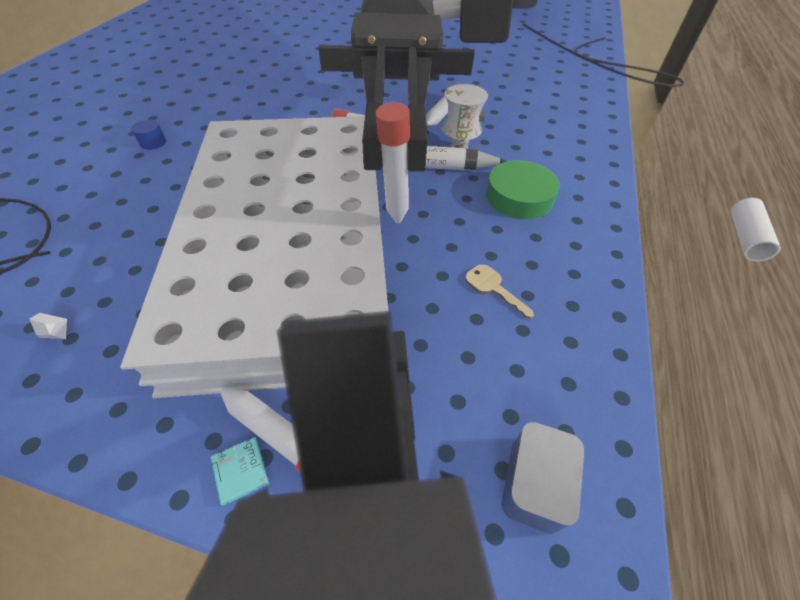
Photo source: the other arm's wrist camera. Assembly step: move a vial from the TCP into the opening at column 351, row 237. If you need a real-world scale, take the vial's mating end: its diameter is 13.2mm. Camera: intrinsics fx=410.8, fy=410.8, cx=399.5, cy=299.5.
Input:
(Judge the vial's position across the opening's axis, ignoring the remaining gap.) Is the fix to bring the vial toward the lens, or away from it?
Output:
Toward the lens, 11.1 mm.
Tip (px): (398, 221)
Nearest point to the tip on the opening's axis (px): (351, 236)
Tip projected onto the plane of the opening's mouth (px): (398, 222)
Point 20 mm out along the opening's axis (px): (348, 210)

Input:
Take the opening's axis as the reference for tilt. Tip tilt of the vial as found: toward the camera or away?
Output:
As found, the tip is tilted 3° away from the camera.

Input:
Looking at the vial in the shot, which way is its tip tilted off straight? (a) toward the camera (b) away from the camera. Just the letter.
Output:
b
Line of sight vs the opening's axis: 47 degrees
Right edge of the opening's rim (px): (362, 236)

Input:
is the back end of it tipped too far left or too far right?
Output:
left
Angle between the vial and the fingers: 94 degrees
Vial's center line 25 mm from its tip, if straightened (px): (398, 187)
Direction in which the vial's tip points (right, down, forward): [0.03, 0.57, 0.82]
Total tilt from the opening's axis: 4 degrees
